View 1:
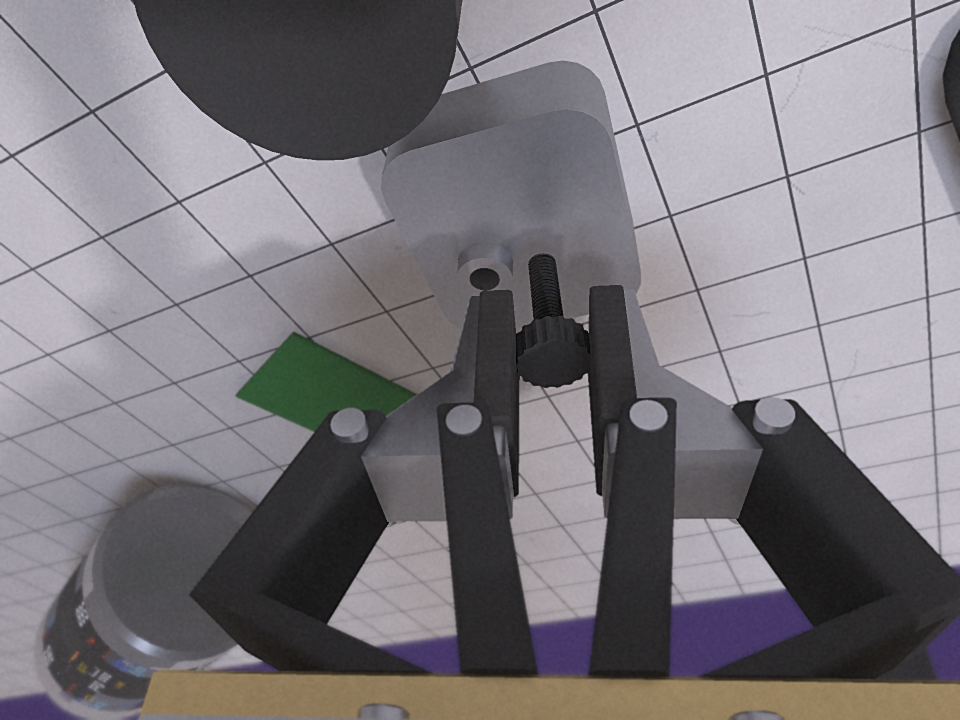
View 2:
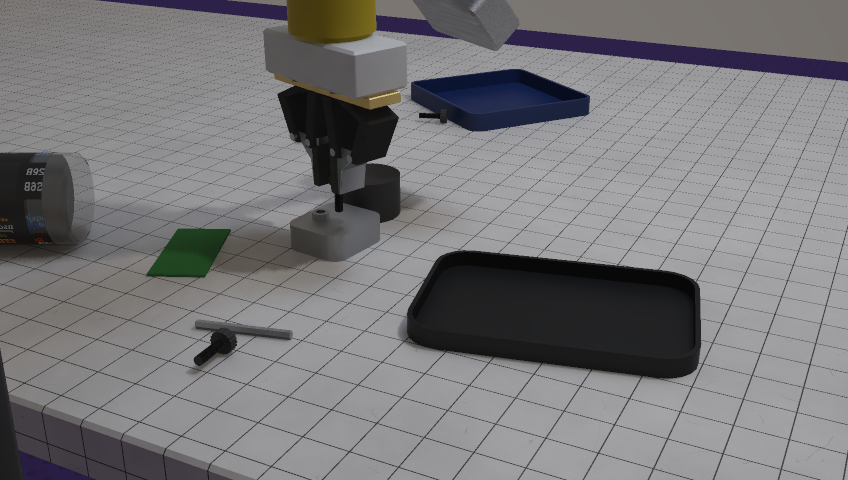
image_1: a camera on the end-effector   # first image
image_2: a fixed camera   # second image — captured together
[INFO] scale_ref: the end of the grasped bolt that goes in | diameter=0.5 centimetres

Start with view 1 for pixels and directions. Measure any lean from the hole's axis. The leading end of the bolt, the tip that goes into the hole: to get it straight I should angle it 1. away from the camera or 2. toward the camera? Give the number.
1
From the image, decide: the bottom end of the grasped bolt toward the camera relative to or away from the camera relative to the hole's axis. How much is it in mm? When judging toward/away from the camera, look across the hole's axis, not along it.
6.2 mm toward
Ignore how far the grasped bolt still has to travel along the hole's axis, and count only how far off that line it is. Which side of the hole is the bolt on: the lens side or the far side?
the lens side
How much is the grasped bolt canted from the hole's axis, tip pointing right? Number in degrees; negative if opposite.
-4
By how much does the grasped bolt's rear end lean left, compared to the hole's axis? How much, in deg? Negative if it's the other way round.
-4
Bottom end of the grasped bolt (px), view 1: (542,262)
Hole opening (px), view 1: (484,279)
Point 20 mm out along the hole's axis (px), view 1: (480,361)
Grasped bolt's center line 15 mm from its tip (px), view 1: (549,327)
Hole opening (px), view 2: (320,211)
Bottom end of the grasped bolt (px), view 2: (339,210)
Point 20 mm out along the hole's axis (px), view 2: (319,179)
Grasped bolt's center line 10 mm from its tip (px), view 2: (338,195)
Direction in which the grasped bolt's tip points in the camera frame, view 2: [-0.02, 0.89, 0.46]
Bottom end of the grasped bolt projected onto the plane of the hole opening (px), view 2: (339,214)
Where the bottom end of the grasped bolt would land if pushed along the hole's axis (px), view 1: (541,254)
